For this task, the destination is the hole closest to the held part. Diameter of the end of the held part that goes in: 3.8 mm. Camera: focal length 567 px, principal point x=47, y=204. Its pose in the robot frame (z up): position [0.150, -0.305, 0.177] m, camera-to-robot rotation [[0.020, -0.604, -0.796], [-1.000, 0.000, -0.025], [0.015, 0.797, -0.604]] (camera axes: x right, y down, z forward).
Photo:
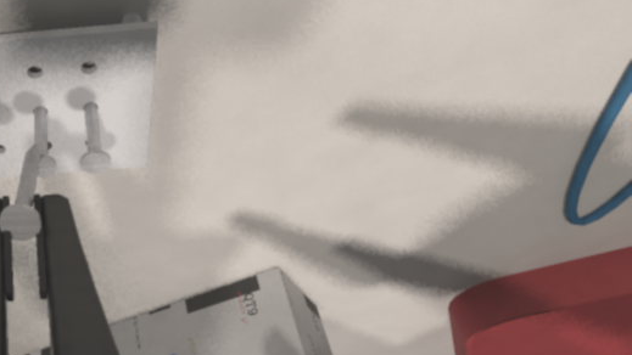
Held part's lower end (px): x=35, y=144
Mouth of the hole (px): x=35, y=72
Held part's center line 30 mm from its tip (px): x=21, y=216
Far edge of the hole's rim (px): x=35, y=78
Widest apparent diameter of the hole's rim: 16 px
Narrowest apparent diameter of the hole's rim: 12 px
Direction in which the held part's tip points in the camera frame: [0.07, -0.57, 0.82]
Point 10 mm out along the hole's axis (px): x=35, y=97
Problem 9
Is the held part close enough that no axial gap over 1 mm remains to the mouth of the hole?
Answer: No
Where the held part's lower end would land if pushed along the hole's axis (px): x=35, y=72
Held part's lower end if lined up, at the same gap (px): x=35, y=144
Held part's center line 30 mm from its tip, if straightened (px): x=35, y=248
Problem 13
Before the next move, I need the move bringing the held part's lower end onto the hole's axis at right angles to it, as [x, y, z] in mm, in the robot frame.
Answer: [0.0, 0.0, 0.0]
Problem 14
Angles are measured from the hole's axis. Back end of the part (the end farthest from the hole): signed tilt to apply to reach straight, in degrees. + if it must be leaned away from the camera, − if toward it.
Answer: 18.2°
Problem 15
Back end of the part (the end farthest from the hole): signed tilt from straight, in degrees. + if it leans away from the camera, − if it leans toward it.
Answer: -18.2°
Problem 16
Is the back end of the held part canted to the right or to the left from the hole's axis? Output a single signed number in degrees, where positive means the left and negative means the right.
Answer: 5.4
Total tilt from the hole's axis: 19.0°
